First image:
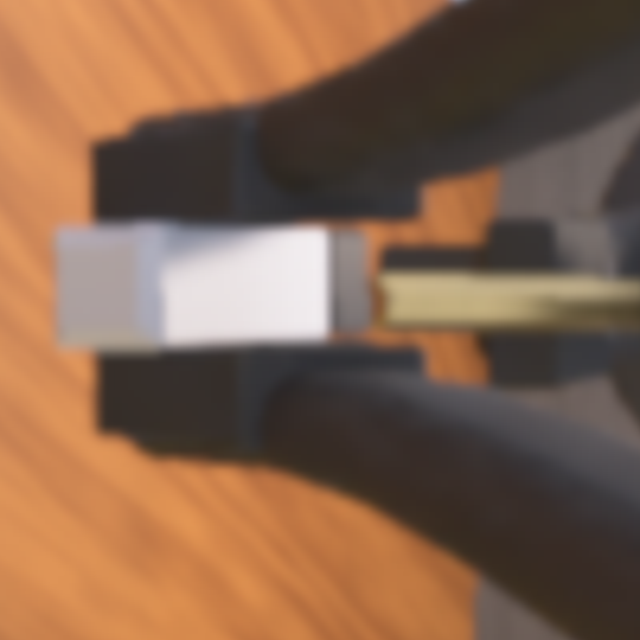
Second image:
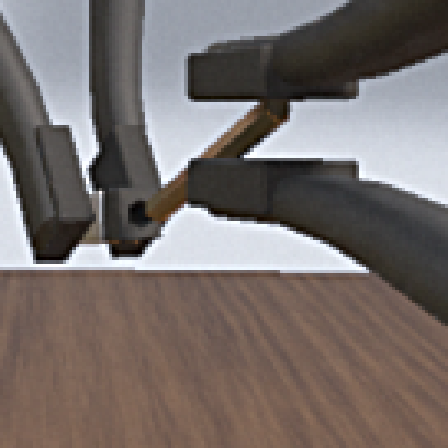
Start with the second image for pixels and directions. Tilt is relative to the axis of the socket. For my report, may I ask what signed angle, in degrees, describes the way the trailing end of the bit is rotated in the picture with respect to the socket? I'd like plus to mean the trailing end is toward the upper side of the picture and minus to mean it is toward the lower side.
+16.6°
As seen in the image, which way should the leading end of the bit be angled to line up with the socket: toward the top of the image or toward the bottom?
top
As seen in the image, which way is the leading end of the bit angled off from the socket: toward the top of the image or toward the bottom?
bottom
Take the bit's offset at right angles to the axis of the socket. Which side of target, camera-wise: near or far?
Near.
